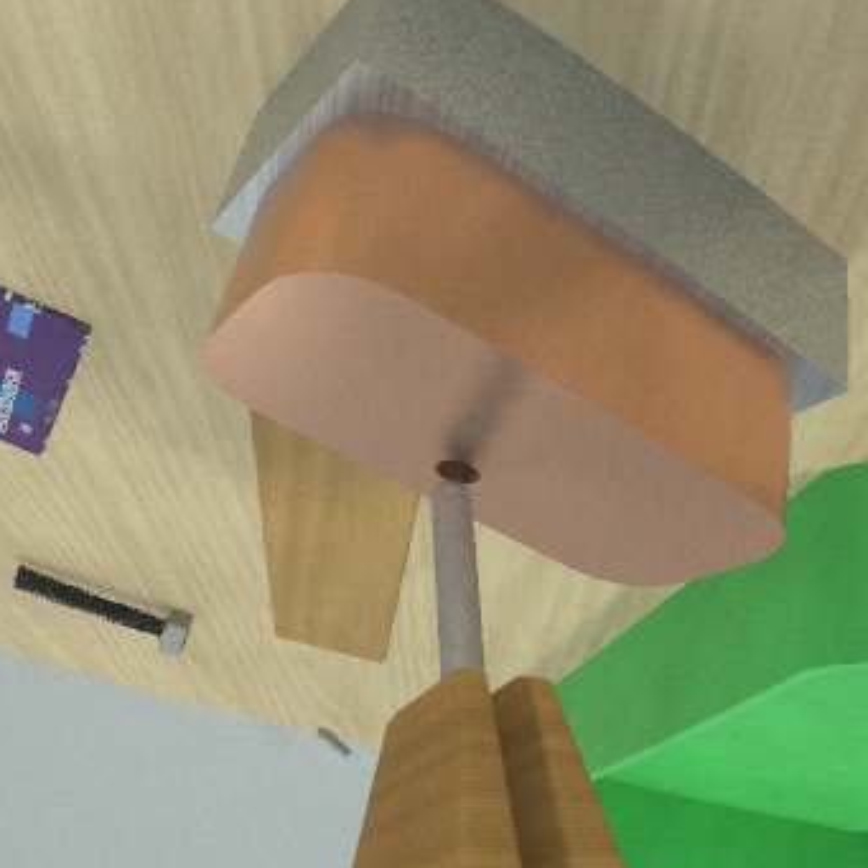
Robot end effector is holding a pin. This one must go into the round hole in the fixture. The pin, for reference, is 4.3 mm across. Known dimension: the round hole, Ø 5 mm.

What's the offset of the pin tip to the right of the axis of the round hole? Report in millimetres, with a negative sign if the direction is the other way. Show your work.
Leading end at (449, 482), round hole at (457, 472)
Gap along the axis ≈ 1.3 mm
Pushed straight in, it lands at (452, 471)
Its miss has a component of 4.9 px to the left
Scale that way ≈ 9.49 px/mm
Offset = 4.9 / 9.49 = 0.5 mm
Final answer: -0.5

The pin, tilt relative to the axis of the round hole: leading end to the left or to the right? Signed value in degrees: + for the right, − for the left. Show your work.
Leading end at (449, 482)
20 mm back along its center line: (461, 660)
If it were straight, that would be at (406, 661)
The difference has a component of 53.0 px to the right
At about 10.31 px/mm, that's 53.0 / 10.31 = 5.1 mm
Its tail end leans asin(5.1 / 20) = 15° that way, so its leading end points to the left
Final answer: -15

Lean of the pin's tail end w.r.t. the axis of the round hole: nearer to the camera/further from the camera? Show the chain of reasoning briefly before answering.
If it were straight, the pin would be seen about 64° from end-on
It's seen about 59° from end-on
Its tail end leans 64 - 59 = 5° nearer to the camera, so its leading end points further from the camera
Final answer: nearer

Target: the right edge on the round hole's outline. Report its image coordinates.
(480, 477)

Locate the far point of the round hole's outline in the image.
(454, 482)

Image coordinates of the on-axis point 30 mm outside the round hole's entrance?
(390, 746)

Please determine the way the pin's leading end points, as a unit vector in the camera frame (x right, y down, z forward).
[0.00, -0.83, 0.56]

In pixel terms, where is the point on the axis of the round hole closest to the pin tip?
(454, 483)

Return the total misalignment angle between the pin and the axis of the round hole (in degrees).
16°
